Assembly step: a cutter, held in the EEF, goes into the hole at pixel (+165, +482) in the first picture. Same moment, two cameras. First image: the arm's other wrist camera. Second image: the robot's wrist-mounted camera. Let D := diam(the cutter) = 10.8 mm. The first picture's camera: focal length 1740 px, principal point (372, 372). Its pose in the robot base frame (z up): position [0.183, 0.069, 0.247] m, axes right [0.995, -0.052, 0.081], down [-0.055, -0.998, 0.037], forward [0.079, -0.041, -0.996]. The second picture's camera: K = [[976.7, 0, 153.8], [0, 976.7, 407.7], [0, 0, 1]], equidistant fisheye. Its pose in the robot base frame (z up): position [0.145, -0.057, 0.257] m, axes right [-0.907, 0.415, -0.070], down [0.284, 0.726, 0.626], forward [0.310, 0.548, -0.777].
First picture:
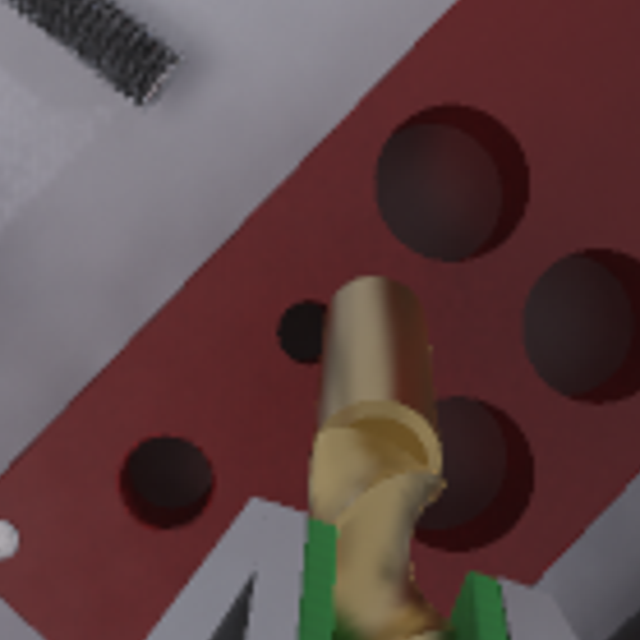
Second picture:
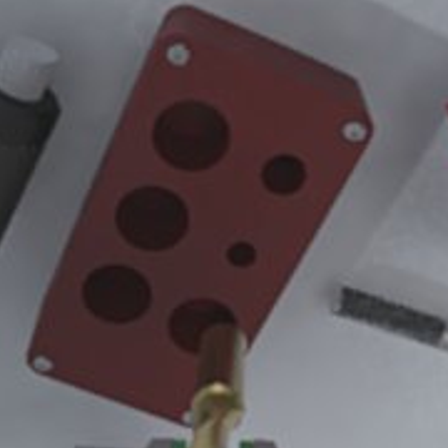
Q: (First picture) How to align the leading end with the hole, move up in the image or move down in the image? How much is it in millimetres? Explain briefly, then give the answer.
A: Leading end at (375, 323), hole at (165, 482)
Gap along the axis ≈ 37.3 mm
Pushed straight in, it lands at (351, 320)
Its miss has a component of 161.1 px up in the image
Scale that way ≈ 7.92 px/mm
Offset = 161.1 / 7.92 = 20.3 mm
Answer: down, 20.3 mm

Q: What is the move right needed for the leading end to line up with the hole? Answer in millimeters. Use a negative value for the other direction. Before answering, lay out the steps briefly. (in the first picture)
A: Leading end at (375, 323), hole at (165, 482)
Gap along the axis ≈ 37.3 mm
Pushed straight in, it lands at (351, 320)
Its miss has a component of 185.9 px right
Scale that way ≈ 7.95 px/mm
Offset = 185.9 / 7.95 = 23.4 mm
Answer: -23.4

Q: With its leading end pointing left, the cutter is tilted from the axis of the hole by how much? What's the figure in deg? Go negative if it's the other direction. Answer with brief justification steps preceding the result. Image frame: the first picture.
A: Leading end at (375, 323)
50 mm back along its center line: (376, 500)
If it were straight, that would be at (429, 328)
The difference has a component of 50.4 px left
At about 12.92 px/mm, that's 50.4 / 12.92 = 3.9 mm
Its back end leans asin(3.9 / 50) = 4° that way, so its leading end points right
Answer: -4

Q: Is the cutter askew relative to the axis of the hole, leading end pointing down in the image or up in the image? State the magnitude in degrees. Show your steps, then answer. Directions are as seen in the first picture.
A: Leading end at (375, 323)
50 mm back along its center line: (376, 500)
If it were straight, that would be at (429, 328)
The difference has a component of 172.5 px down in the image
At about 12.96 px/mm, that's 172.5 / 12.96 = 13.3 mm
Its back end leans asin(13.3 / 50) = 15° that way, so its leading end points up in the image
Answer: up, 15 degrees
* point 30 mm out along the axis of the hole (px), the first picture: (155, 510)
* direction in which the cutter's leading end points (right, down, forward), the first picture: [0.00, -0.30, 0.95]
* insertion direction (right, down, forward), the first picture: [-0.08, -0.04, 1.00]
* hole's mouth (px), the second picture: (284, 175)
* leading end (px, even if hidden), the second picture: (223, 343)
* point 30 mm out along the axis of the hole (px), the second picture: (290, 230)
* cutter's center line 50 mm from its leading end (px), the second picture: (216, 427)
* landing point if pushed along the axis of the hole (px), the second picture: (225, 264)

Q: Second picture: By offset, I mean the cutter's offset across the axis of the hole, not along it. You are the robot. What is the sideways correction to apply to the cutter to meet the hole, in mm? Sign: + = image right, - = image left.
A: +16.6 mm

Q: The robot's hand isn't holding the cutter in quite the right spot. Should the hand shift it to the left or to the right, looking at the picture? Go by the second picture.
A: It should shift it to the right.
